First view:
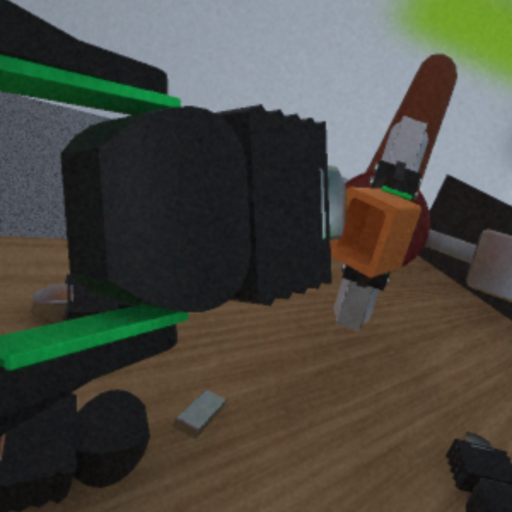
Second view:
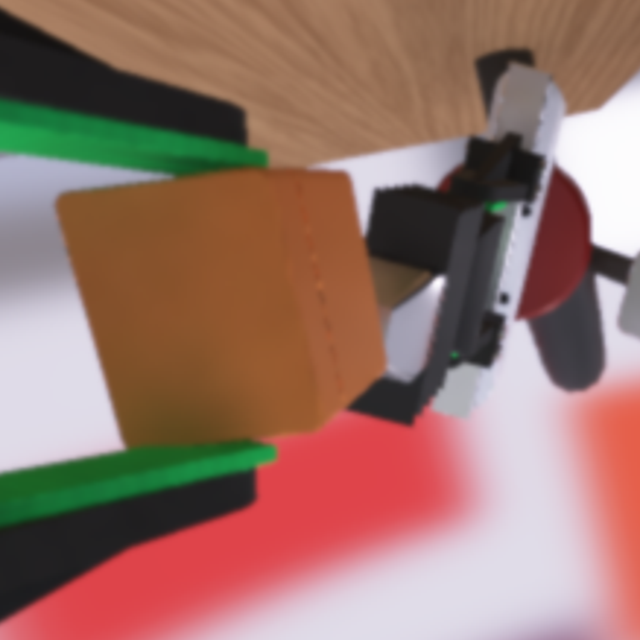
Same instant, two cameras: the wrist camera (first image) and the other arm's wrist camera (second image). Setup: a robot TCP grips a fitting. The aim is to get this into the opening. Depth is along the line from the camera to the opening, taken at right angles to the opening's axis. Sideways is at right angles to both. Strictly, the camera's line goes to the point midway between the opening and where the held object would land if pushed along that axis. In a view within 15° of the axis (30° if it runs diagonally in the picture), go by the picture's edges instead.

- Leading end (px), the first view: [336, 202]
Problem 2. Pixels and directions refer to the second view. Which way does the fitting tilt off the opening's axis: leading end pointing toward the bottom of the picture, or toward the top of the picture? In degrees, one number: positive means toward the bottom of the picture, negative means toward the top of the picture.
0
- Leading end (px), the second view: [364, 331]
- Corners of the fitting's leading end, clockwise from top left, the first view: [326, 186], [346, 185], [347, 219], [327, 219]
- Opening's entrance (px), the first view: [360, 231]
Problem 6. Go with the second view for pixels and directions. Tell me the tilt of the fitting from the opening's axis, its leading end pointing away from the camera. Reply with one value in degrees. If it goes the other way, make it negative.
2
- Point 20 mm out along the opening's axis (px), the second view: [340, 265]
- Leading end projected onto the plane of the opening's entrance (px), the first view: [371, 202]
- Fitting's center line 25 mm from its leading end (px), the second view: [406, 303]
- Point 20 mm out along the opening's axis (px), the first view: [329, 235]
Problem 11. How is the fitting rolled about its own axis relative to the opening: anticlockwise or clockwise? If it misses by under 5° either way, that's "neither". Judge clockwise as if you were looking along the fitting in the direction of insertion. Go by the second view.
Anticlockwise
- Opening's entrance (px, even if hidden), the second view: [289, 283]
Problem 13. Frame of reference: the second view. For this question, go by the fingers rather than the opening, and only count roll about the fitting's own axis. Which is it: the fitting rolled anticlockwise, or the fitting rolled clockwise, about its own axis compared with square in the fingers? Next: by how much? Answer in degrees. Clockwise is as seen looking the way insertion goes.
0°
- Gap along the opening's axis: 22.7 mm
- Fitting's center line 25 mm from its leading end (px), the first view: [286, 205]
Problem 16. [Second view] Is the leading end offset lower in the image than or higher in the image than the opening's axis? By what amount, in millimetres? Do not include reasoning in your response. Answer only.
Lower, 12.5 mm
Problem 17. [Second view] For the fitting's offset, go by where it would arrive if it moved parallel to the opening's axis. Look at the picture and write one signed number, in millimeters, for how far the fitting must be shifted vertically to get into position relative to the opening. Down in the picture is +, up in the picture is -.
-12.5 mm
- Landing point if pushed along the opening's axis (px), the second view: [312, 366]
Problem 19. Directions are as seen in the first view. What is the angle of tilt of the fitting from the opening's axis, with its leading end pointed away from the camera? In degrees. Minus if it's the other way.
1
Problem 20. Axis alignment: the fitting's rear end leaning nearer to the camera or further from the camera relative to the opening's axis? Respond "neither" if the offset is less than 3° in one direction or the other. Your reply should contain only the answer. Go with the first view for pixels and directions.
neither
